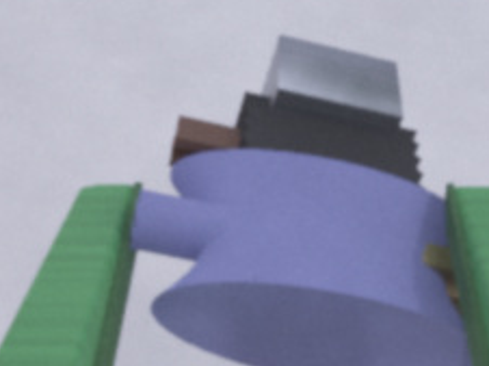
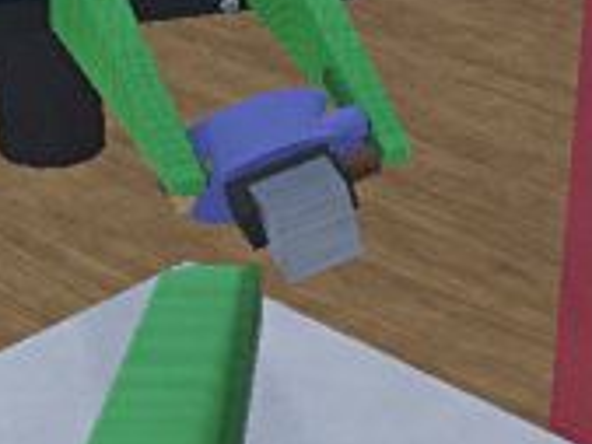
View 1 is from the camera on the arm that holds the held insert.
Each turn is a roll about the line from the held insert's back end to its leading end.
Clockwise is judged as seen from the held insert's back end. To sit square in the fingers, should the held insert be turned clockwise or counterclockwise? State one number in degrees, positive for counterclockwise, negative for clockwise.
15

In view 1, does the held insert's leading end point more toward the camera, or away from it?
Away

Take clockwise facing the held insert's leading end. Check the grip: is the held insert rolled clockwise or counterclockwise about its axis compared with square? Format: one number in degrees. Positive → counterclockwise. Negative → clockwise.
15

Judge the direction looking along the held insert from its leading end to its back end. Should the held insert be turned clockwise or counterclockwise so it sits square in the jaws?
Clockwise

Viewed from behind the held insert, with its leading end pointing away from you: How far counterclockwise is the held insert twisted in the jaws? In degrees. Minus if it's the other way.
-15

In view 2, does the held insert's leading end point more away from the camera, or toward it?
Toward
